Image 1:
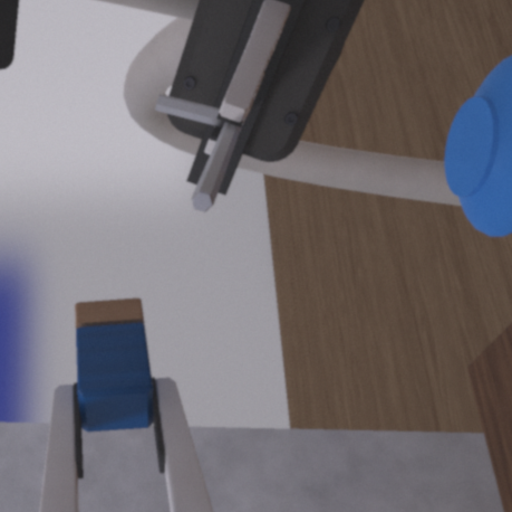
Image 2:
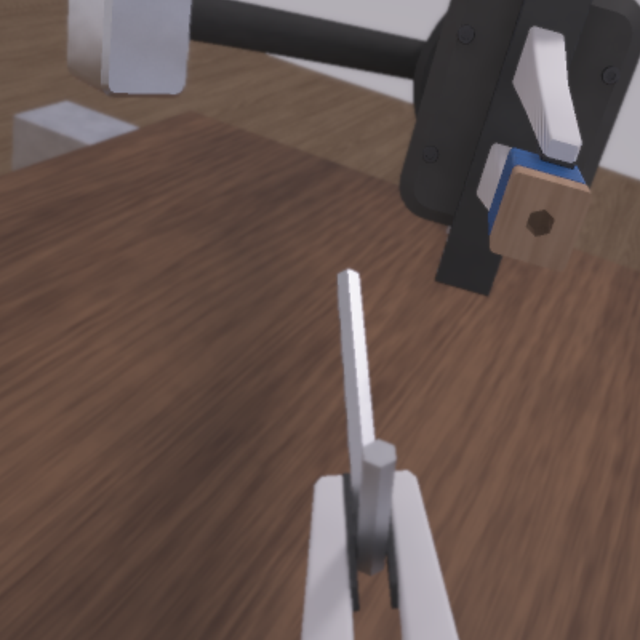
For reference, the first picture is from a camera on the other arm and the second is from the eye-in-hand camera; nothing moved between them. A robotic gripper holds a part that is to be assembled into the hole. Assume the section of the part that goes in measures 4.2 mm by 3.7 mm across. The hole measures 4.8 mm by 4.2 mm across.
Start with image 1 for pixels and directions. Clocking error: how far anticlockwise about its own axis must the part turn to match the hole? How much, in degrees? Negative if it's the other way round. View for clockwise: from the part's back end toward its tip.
-12
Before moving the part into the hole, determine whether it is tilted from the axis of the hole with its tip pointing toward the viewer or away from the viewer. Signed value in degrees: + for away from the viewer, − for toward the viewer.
-17
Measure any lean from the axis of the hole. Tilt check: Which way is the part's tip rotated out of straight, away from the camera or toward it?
The tip is rotated 17° toward the camera.
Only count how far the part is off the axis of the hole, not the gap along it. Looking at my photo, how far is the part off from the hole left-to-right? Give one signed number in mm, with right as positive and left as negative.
+21.5 mm
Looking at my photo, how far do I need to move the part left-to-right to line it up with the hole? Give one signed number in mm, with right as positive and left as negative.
-21.5 mm
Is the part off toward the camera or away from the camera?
toward the camera
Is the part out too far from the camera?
No
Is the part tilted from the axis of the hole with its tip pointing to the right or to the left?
Left
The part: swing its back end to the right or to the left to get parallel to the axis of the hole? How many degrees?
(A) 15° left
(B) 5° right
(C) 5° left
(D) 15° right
A
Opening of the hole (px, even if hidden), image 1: [109, 322]
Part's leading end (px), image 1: [202, 202]
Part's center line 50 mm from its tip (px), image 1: [231, 129]
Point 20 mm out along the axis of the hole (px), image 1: [104, 261]
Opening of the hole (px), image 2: [540, 223]
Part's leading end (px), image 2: [347, 277]
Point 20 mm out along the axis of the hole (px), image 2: [549, 257]
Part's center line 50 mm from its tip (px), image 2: [366, 507]
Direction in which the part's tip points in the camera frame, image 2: [-0.04, -0.72, 0.69]
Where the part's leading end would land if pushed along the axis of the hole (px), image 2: [348, 276]
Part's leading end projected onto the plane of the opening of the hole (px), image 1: [202, 204]
